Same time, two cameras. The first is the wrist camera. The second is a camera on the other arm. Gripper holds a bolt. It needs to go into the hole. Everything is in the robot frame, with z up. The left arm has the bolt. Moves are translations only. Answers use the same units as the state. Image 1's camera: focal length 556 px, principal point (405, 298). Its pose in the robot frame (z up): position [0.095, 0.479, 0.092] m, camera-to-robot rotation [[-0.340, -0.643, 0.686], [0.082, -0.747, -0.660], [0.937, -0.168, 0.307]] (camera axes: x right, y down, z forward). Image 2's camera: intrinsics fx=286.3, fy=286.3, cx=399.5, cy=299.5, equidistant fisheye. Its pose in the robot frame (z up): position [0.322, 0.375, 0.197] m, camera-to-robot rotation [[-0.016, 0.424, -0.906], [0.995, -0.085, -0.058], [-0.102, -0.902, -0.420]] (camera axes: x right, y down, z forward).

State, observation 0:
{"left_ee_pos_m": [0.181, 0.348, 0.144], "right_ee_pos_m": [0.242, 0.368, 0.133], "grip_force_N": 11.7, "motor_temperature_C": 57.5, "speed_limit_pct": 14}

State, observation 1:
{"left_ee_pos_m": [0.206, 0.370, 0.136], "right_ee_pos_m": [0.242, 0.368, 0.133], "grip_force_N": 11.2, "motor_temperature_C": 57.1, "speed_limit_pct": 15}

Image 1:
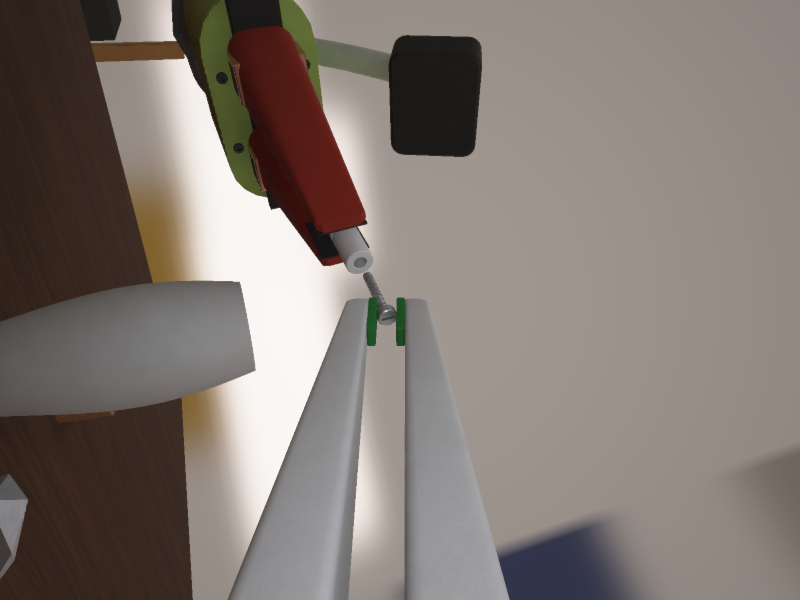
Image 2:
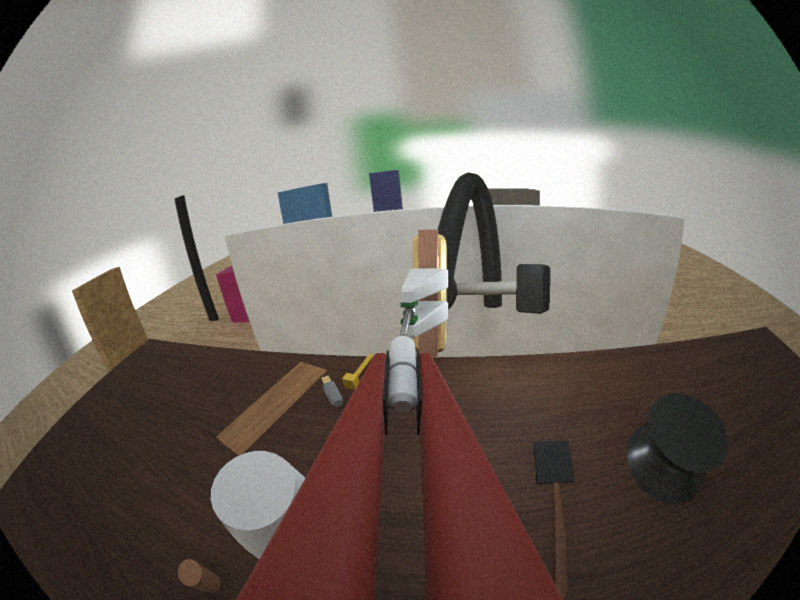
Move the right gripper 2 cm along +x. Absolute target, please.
[0.262, 0.368, 0.133]
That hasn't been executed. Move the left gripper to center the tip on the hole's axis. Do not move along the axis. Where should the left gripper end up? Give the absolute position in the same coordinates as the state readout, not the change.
[0.206, 0.370, 0.136]
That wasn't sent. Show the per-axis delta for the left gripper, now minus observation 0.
[0.025, 0.022, -0.008]
